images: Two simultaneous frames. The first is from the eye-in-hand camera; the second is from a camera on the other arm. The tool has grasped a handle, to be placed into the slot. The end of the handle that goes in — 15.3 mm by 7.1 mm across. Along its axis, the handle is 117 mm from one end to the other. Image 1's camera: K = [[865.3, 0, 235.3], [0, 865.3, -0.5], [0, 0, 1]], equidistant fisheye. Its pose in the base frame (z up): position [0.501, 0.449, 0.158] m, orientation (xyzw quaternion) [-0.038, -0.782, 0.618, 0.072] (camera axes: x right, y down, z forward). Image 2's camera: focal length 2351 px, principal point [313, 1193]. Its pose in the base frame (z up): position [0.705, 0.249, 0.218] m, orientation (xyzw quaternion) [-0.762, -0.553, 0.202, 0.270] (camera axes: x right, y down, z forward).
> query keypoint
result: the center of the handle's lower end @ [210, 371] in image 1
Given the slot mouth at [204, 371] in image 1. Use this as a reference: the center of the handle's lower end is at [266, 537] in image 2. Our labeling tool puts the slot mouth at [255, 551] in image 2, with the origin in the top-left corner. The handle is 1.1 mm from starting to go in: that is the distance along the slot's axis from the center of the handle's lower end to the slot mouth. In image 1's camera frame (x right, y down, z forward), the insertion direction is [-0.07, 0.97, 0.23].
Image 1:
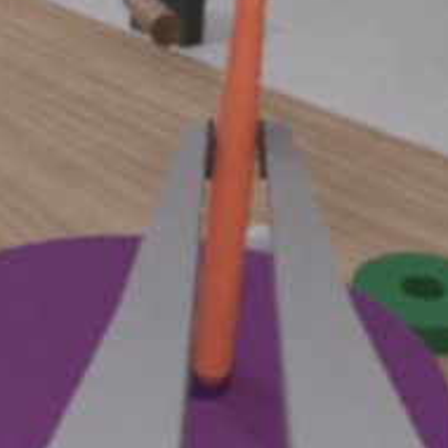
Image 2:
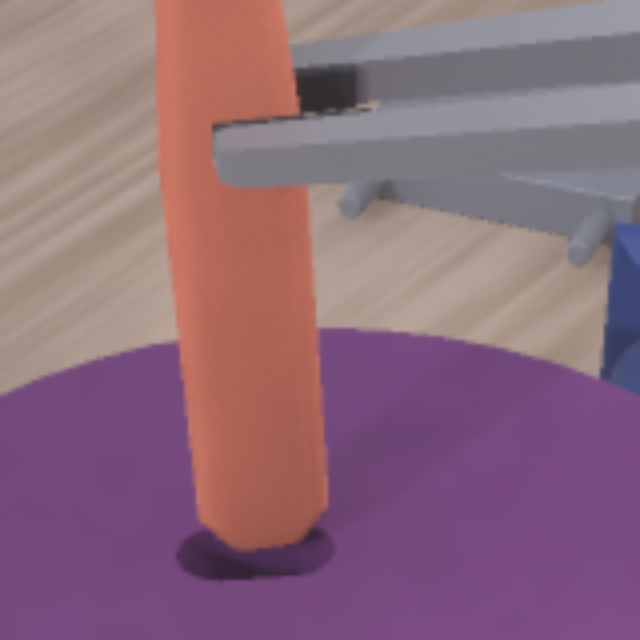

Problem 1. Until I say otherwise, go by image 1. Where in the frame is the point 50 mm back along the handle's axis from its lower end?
[236, 130]
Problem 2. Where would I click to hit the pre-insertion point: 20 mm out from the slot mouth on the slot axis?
[210, 286]
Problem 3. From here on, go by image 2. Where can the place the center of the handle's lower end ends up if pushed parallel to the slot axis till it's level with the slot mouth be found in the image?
[266, 545]
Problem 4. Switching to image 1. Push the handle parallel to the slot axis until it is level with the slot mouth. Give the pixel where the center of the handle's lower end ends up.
[209, 375]
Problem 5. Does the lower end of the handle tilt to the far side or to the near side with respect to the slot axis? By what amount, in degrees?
Near side, 3°
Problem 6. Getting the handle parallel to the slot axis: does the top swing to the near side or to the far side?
Near side
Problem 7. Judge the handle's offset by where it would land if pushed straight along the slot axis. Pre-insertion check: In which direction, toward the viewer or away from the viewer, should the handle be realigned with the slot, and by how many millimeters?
Away from the viewer, 1.4 mm
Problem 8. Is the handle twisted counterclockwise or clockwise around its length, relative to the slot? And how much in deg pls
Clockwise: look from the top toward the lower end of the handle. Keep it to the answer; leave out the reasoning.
Counterclockwise, 4°
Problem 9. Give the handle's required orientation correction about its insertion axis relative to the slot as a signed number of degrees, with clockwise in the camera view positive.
4°
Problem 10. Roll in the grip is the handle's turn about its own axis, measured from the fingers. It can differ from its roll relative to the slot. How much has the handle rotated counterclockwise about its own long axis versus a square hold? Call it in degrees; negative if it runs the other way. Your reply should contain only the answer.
0
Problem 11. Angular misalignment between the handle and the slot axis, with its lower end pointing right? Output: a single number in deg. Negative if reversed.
-2
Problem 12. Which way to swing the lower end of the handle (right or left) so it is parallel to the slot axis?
Right
